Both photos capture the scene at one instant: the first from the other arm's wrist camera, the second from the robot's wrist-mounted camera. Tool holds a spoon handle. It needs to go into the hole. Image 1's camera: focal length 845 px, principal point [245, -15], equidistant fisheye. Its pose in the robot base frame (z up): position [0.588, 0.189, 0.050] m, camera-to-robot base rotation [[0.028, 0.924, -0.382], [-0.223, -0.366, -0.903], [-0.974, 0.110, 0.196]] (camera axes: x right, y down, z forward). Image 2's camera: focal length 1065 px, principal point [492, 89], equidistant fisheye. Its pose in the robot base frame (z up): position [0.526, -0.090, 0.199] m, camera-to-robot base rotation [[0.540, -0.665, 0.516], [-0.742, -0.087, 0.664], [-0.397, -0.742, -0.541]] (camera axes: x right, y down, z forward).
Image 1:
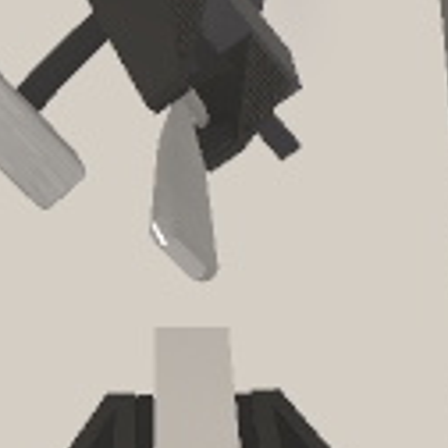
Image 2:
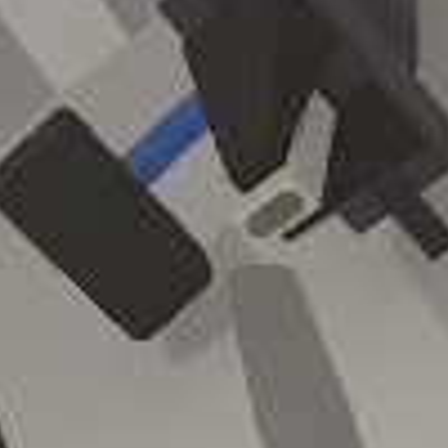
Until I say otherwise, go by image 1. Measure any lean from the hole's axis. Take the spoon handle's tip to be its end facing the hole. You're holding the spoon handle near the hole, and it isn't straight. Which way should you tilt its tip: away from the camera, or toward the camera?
away
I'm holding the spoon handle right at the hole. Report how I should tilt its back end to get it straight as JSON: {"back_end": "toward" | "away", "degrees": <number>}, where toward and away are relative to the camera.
{"back_end": "toward", "degrees": 16.7}
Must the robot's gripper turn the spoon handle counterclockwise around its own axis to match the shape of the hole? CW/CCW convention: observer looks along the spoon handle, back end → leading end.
yes
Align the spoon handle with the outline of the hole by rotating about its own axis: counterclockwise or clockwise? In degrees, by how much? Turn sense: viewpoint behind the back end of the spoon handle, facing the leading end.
counterclockwise, 41.7°
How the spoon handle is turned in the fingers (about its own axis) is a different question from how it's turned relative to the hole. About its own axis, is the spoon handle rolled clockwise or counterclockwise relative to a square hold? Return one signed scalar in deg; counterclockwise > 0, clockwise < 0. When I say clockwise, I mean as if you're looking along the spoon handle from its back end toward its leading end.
-2.5
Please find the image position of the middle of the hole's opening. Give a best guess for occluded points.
[192, 373]
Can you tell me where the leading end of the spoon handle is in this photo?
[184, 258]
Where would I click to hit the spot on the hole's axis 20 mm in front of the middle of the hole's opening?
[188, 275]
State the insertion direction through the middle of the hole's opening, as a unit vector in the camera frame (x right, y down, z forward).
[0.08, 0.34, -0.94]
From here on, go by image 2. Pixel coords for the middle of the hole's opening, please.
[274, 215]
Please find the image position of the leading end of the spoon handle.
[259, 271]
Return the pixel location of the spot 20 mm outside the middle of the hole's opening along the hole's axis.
[262, 262]
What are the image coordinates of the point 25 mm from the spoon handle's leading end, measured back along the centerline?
[274, 321]
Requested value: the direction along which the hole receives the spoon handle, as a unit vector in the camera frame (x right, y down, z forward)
[-0.07, -0.34, 0.94]
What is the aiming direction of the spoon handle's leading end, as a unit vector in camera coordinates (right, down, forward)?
[-0.30, -0.16, 0.94]
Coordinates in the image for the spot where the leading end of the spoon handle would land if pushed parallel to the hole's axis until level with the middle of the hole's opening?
[273, 212]
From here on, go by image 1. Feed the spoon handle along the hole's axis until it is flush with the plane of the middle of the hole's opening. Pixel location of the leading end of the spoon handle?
[187, 374]
